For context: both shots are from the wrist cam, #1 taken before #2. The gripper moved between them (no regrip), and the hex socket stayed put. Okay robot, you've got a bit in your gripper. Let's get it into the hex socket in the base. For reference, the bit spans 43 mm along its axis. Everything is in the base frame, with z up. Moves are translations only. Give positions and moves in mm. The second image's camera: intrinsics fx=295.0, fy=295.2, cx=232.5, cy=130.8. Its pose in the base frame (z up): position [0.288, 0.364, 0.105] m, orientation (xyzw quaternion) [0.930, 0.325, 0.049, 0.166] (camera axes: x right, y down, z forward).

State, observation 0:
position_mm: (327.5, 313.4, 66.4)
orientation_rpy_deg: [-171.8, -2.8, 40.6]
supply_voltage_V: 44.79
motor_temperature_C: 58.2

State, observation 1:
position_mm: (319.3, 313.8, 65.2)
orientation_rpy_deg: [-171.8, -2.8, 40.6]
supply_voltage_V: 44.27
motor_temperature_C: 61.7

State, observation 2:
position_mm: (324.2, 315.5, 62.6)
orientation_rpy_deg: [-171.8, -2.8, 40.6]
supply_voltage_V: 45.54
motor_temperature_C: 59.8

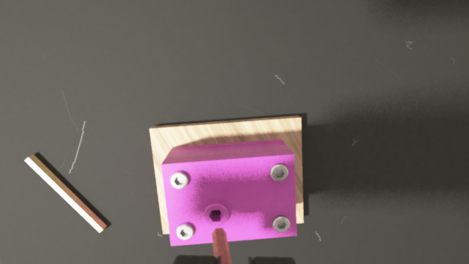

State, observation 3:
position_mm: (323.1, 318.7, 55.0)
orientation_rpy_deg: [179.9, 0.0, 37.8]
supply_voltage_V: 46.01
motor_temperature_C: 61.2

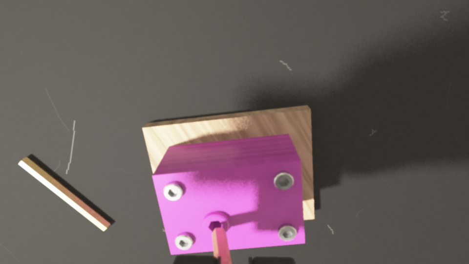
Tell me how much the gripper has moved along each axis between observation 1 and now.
(3.8, 4.9, -10.2)

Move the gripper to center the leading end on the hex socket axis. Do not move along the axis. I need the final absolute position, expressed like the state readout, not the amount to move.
(321.9, 318.4, 55.0)

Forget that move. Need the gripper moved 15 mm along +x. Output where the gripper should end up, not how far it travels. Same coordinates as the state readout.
(338.1, 318.7, 55.0)

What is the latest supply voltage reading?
46.01 V
